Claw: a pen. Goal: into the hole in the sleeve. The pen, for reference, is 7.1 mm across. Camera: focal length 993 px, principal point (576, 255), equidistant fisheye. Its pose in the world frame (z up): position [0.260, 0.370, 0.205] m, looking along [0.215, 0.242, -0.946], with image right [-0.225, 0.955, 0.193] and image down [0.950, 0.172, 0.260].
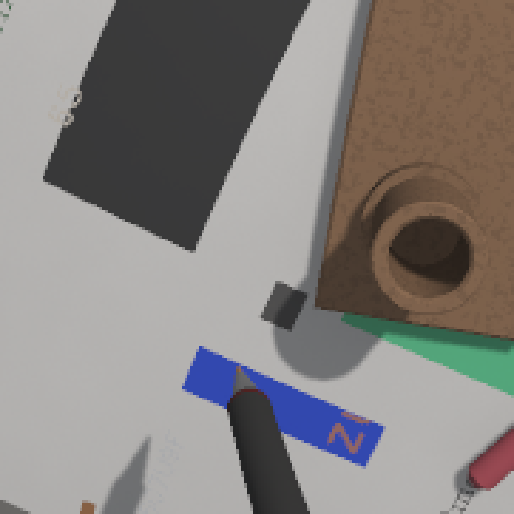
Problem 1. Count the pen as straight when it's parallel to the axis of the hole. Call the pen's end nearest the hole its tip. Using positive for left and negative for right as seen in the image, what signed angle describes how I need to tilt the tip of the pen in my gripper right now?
-13°

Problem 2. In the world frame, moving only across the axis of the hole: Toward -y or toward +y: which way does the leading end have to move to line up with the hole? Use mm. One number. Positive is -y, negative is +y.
-30.0

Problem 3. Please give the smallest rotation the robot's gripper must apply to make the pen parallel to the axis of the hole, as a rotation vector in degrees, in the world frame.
[13, 1, 0]

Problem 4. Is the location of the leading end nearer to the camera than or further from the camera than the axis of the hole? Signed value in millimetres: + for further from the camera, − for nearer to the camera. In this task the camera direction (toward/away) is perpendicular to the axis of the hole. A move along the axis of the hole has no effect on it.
+21.0

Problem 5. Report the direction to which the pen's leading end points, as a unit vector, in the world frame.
[0.01, -0.23, -0.97]

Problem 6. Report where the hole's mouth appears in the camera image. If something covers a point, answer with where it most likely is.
(429, 259)

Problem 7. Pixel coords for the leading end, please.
(238, 368)

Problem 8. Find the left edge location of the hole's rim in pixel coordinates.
(388, 254)

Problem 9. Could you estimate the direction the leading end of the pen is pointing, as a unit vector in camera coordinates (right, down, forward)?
[-0.41, -0.28, 0.87]

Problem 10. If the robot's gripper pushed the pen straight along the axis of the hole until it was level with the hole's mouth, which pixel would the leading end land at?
(244, 348)

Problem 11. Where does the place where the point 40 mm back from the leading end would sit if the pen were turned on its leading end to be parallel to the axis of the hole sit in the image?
(202, 477)

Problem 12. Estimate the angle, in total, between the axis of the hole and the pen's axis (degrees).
13°

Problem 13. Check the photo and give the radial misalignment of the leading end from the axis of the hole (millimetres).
37.4 mm
